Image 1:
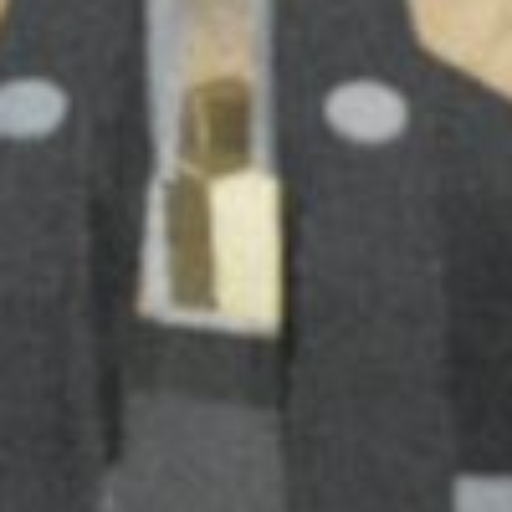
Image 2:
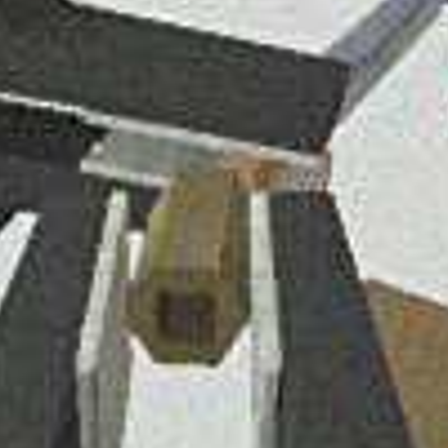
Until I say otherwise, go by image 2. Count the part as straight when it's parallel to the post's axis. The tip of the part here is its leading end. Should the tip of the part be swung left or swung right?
It should be swung right.
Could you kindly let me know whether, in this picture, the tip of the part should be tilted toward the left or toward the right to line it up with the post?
The tip should be tilted toward the right.
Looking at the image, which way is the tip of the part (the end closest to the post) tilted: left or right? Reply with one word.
left
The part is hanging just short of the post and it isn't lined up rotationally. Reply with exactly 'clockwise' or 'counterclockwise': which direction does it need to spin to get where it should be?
clockwise
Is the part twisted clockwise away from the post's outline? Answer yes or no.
No
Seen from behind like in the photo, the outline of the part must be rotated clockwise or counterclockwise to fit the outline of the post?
clockwise
